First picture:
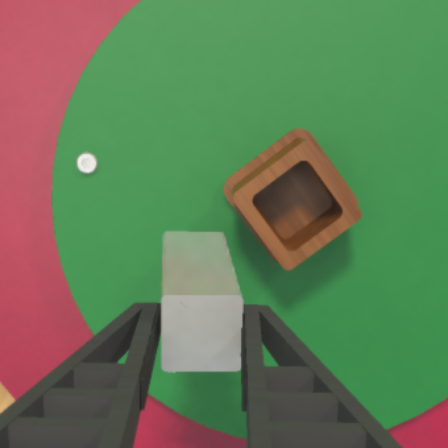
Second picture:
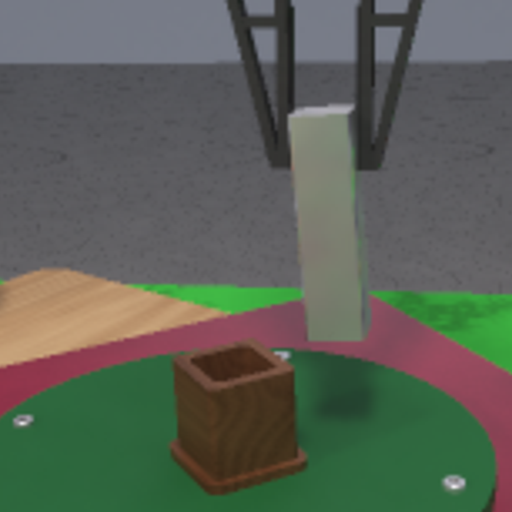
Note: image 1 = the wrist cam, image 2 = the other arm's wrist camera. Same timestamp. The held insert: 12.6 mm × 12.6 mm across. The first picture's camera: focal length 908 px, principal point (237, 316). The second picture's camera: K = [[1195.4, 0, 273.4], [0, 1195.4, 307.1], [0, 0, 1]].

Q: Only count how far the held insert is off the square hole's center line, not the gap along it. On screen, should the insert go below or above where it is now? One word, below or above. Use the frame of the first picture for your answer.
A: above
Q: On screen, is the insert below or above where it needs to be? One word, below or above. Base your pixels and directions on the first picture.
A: below
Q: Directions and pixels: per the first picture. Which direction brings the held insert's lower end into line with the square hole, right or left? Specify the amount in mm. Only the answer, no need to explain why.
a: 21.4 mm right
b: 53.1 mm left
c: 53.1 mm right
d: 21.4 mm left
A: a
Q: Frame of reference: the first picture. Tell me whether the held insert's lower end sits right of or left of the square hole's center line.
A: Left
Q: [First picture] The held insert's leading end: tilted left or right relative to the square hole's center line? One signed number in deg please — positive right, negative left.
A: -4
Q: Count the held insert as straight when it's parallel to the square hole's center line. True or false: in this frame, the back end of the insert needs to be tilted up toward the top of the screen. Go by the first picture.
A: True
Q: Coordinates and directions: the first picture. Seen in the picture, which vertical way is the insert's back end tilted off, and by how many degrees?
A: Down, 4°
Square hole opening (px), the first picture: (297, 206)
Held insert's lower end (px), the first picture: (193, 261)
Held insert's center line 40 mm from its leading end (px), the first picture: (200, 319)
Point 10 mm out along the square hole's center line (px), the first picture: (301, 211)
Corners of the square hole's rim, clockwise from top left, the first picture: (248, 199), (305, 156), (346, 213), (289, 254)
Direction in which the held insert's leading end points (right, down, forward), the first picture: [-0.07, -0.29, 0.95]
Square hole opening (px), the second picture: (232, 363)
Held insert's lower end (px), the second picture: (339, 331)
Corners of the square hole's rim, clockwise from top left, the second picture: (187, 359), (247, 344), (278, 367), (215, 383)
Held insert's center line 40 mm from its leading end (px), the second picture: (325, 146)
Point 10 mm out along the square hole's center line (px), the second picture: (229, 319)
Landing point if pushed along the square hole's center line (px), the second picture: (339, 345)
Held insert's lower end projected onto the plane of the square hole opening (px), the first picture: (194, 259)
